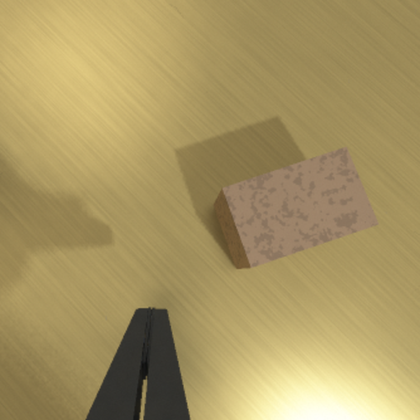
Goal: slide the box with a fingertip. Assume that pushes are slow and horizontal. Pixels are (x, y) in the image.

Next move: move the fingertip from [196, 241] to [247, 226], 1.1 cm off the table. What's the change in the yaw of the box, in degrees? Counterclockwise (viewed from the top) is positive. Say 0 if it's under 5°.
0
